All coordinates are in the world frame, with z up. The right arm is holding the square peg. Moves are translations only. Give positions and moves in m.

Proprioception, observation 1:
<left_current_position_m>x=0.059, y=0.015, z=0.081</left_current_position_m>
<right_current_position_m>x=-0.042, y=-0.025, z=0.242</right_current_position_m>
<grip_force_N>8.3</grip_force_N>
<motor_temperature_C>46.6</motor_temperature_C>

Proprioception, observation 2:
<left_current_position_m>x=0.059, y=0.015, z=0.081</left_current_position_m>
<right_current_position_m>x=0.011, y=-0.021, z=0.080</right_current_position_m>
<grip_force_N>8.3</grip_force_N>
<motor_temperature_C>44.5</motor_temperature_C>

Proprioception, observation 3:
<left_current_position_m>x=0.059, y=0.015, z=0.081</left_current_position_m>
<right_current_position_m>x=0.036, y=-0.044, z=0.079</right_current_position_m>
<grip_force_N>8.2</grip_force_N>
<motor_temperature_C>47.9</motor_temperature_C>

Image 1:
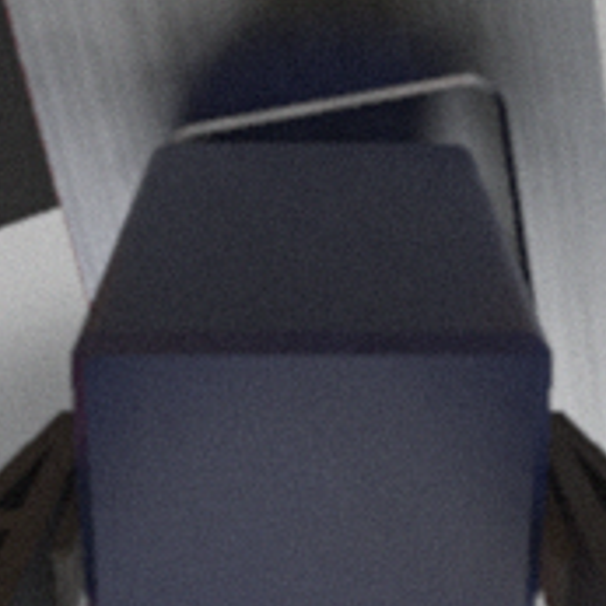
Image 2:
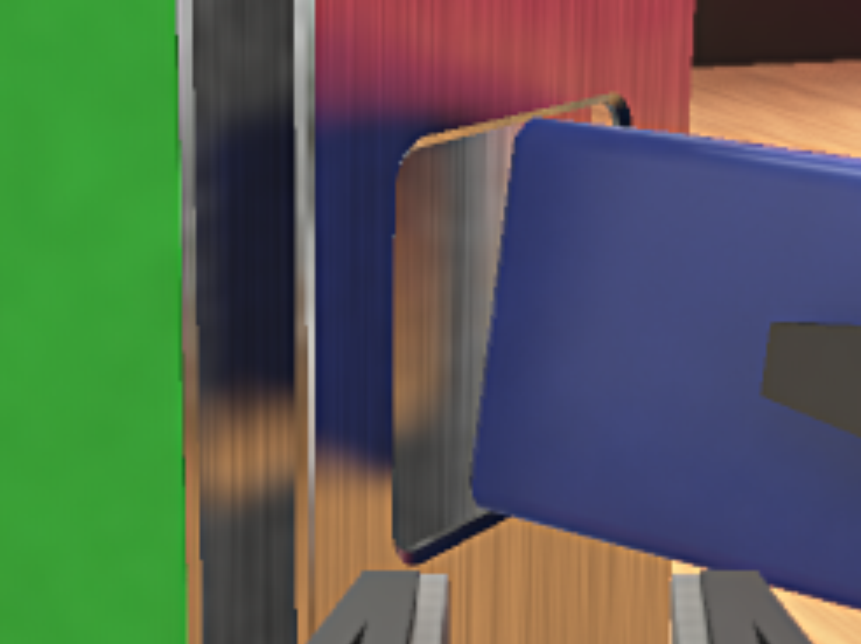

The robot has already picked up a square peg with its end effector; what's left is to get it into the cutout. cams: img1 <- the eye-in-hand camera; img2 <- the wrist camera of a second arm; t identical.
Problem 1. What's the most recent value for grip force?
8.2 N
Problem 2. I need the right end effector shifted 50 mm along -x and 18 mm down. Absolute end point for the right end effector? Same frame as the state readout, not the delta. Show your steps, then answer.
Now at x=0.036, y=-0.044, z=0.079
Move by x=-0.050, y=0.000, z=-0.018
x: 0.036 - 0.050 = -0.014
y: -0.044 + 0.000 = -0.044
z: 0.079 - 0.018 = 0.061
Answer: x=-0.014, y=-0.044, z=0.061
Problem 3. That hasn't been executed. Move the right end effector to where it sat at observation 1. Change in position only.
x=-0.078, y=0.019, z=0.163
